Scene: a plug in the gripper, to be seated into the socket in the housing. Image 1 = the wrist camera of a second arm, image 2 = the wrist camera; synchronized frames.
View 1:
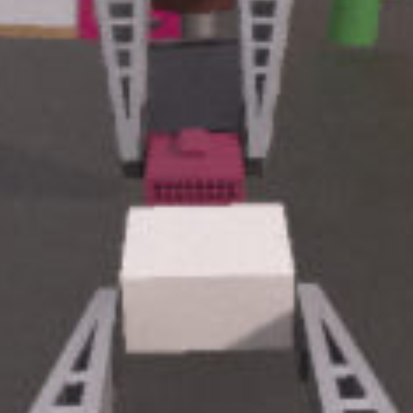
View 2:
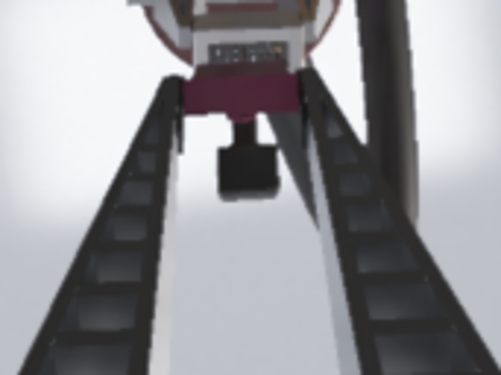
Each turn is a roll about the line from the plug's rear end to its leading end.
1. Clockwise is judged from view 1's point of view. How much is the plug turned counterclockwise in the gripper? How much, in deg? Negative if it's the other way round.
0
